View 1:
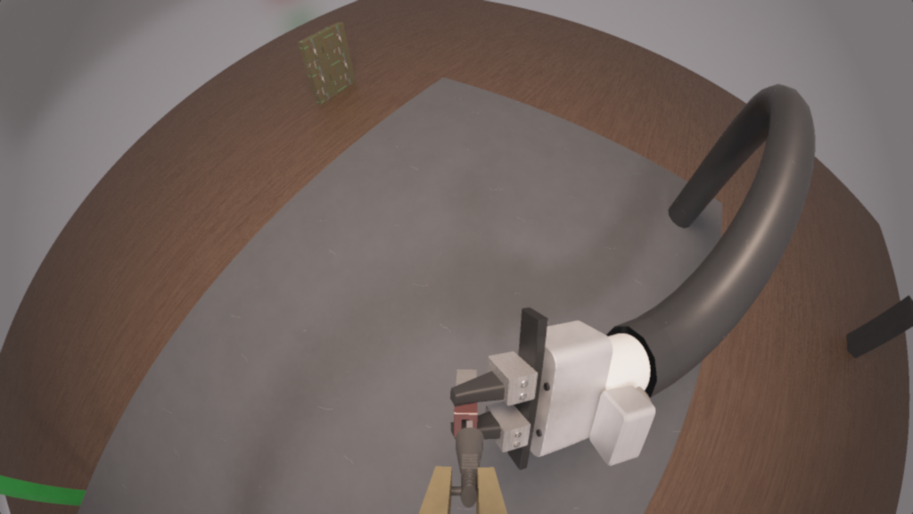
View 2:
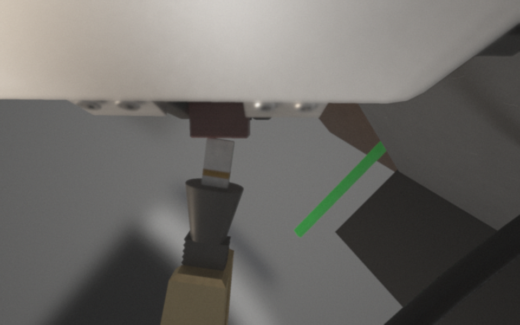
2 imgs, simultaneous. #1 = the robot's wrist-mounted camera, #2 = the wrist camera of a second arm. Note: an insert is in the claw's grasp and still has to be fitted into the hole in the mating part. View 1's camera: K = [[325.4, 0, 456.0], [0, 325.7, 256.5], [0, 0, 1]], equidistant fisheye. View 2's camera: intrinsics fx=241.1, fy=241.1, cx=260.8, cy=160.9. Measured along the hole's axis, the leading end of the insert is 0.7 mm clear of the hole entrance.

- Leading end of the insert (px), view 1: [469, 427]
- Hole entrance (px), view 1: [465, 426]
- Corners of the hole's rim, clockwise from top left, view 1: [461, 419], [469, 419], [469, 433], [461, 433]
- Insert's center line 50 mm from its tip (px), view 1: [469, 491]
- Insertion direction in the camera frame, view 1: [0.04, -0.19, 0.98]
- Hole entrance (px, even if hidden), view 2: [222, 136]
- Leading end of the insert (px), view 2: [221, 139]
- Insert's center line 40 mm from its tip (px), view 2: [206, 253]
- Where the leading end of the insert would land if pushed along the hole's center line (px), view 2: [221, 137]
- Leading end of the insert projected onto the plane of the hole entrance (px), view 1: [469, 426]

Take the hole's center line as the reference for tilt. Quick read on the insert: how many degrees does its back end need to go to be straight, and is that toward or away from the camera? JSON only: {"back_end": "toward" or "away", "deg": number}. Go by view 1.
{"back_end": "away", "deg": 8}

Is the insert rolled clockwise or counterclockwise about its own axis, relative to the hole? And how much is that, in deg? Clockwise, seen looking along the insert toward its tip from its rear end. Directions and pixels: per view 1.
0 degrees

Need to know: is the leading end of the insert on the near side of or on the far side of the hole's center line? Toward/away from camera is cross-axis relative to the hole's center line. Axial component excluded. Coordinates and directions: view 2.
Near side

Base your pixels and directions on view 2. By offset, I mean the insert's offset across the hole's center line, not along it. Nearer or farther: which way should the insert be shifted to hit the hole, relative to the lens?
Farther
